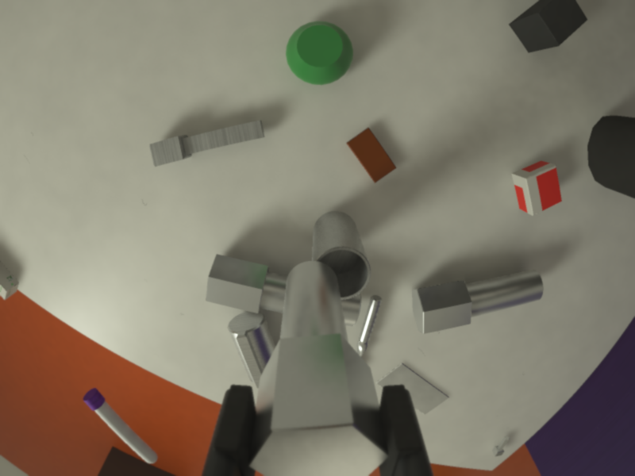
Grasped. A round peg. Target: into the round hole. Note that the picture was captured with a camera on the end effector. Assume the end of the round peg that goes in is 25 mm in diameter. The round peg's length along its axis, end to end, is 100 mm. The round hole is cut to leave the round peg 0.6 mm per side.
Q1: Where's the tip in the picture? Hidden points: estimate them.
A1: [312, 283]

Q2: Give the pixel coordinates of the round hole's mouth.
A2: [341, 274]

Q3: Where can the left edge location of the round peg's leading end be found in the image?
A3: [288, 284]

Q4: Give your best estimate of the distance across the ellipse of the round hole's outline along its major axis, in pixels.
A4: 53 px

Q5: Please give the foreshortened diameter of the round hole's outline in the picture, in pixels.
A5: 47 px

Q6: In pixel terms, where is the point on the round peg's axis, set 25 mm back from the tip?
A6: [312, 310]

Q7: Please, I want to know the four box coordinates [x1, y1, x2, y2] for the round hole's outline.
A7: [314, 249, 367, 297]

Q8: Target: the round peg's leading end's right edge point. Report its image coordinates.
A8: [335, 281]

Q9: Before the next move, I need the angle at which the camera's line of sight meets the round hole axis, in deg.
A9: 26 deg

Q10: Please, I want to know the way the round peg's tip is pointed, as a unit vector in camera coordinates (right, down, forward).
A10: [-0.03, -0.34, 0.94]

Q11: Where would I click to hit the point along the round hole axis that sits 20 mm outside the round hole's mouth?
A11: [344, 294]

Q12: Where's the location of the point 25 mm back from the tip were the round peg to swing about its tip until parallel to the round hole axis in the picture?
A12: [311, 310]

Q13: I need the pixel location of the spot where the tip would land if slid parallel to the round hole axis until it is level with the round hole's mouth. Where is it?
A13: [312, 281]

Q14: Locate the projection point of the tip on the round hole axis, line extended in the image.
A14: [341, 276]

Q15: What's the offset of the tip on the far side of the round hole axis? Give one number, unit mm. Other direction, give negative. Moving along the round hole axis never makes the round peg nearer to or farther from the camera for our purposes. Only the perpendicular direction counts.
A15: 2.9

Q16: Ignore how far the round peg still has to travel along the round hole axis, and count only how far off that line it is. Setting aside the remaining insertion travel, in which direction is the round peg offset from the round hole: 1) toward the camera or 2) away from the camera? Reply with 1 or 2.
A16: 2

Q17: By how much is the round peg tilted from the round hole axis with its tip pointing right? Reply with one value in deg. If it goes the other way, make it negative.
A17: -2

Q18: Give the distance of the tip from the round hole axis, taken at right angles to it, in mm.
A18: 14.9 mm

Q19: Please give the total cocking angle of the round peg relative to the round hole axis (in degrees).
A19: 2 deg
